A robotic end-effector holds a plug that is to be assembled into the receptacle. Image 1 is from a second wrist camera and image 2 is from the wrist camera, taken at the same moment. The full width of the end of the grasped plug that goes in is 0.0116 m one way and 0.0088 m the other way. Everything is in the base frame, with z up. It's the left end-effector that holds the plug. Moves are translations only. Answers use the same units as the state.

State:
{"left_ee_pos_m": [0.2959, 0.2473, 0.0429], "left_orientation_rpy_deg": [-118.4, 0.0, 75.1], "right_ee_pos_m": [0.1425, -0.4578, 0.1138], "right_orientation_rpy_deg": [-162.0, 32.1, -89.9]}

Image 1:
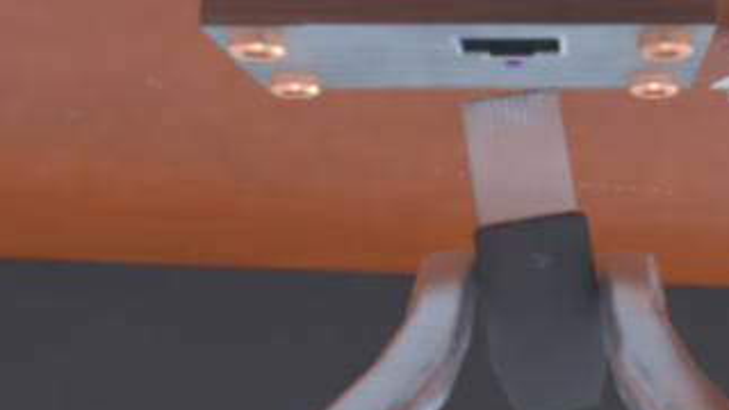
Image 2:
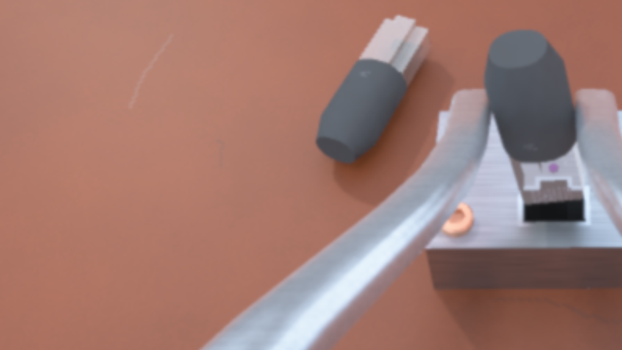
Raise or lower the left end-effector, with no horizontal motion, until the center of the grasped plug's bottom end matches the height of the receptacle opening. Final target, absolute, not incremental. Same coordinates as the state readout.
[0.2959, 0.2473, 0.0363]
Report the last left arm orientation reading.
[-118.4, 0.0, 75.1]
